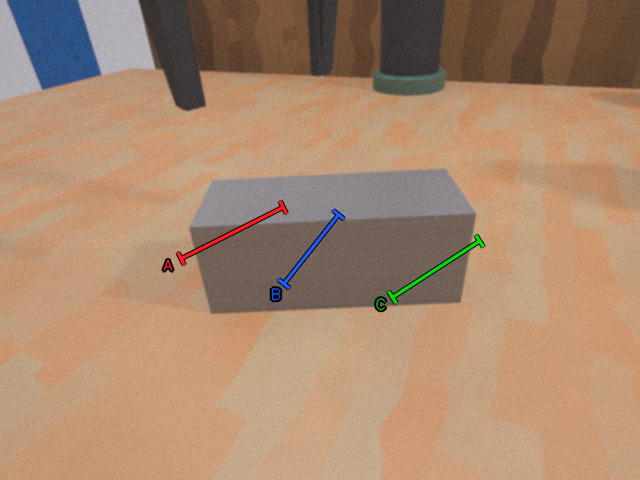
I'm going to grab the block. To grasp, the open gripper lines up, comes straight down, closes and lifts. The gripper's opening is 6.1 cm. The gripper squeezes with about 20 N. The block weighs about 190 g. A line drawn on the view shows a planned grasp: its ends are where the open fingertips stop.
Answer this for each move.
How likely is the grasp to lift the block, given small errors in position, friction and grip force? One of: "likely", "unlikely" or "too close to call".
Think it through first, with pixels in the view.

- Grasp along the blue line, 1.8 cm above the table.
Open fingertips: (283, 283) and (338, 214)
Way in: clear.
The fingers overlap it by 2.6 cm from their tips.
Width at the pads: 4.9 cm
Once gripped, the pads press on it about 25° from head-on.
Weight: about 190 g
Center of mass: (331, 239), 0.9 cm horizontally from the middle of where it's gripped
The pads can hold that.
Answer: likely
